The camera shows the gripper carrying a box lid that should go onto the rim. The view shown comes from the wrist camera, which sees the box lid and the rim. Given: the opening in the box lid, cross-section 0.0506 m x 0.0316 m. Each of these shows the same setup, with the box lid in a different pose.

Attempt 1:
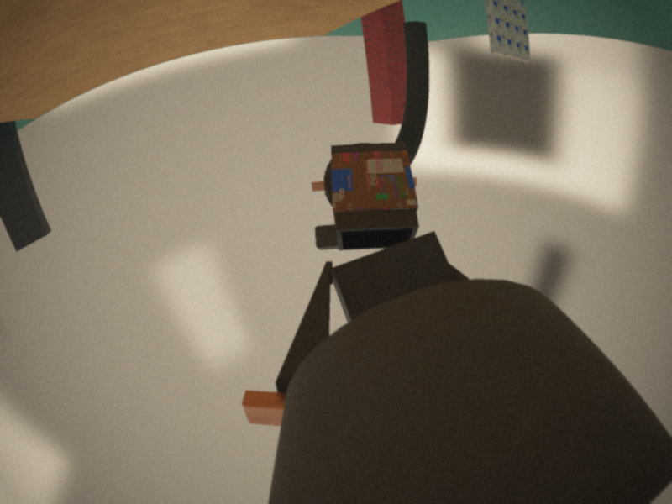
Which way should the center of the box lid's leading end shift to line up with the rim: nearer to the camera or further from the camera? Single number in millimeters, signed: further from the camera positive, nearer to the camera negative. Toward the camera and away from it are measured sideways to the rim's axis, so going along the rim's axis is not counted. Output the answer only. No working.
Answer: 19.1
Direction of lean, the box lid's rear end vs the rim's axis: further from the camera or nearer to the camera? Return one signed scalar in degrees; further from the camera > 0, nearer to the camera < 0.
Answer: 11
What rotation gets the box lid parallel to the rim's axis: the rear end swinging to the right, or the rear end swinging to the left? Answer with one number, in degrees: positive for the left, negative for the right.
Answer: 17
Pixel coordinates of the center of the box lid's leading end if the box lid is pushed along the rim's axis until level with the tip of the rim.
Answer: (376, 225)
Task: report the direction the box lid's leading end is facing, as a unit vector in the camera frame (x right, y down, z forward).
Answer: [-0.34, -0.91, 0.23]

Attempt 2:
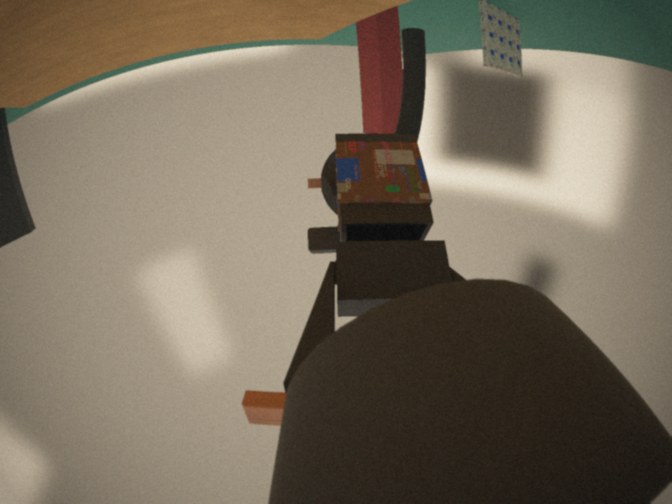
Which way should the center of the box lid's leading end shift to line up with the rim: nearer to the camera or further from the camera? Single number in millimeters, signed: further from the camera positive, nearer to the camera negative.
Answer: 0.0
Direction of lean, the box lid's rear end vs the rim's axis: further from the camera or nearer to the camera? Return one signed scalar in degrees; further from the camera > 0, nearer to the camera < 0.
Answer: 0
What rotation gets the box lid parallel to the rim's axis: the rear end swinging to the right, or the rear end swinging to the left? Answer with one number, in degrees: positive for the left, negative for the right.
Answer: 0
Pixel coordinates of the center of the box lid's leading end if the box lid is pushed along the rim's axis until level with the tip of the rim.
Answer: (384, 236)
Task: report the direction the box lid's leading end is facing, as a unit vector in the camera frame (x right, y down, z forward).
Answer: [-0.01, -0.92, 0.40]

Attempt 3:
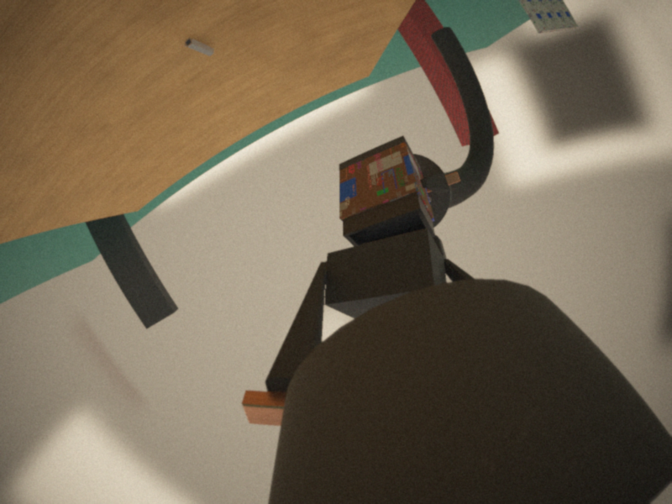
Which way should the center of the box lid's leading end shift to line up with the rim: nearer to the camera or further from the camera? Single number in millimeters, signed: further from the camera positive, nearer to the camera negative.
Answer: 8.3
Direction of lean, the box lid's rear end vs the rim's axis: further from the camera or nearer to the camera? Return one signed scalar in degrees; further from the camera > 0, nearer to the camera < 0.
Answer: 6
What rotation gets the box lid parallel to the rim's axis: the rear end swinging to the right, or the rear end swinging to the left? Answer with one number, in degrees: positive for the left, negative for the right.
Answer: -3
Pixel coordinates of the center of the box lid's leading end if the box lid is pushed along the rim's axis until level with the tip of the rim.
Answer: (384, 228)
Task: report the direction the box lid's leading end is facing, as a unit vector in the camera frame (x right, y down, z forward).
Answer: [0.05, -0.90, 0.43]
